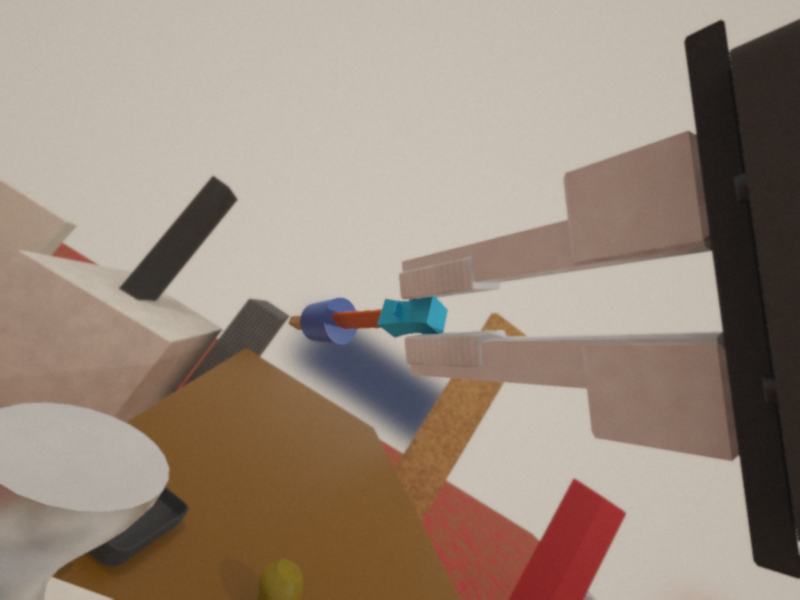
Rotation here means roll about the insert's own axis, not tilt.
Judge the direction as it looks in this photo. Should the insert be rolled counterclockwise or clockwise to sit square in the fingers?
counterclockwise
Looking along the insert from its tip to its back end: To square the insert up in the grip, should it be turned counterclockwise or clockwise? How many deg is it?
clockwise, 30°
